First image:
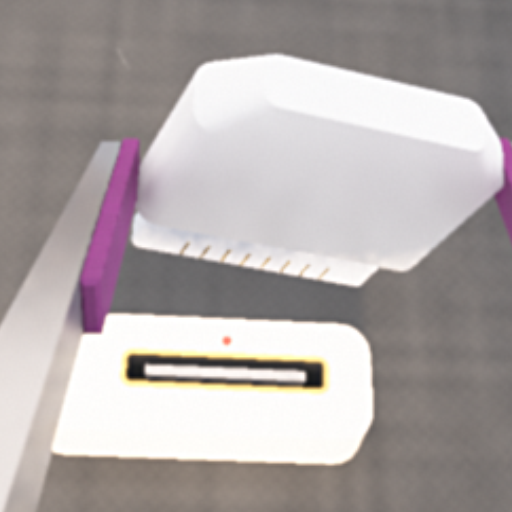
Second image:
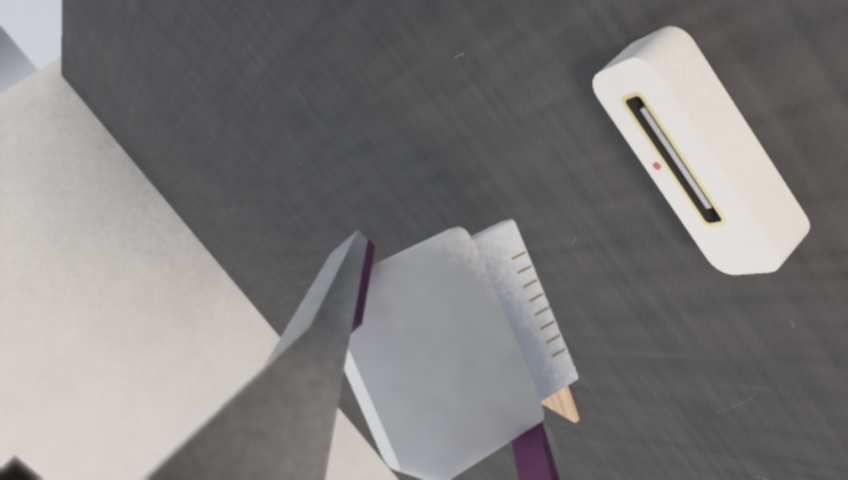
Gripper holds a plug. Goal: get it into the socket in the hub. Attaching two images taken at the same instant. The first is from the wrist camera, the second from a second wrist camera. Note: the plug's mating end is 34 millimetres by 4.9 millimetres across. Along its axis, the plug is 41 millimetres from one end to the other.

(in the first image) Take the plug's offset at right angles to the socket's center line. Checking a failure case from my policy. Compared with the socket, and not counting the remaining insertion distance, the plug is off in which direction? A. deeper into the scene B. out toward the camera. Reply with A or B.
B
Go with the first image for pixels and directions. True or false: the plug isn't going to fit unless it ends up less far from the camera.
False
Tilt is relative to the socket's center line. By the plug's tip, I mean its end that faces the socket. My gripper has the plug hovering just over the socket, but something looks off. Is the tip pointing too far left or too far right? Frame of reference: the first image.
Too far left.
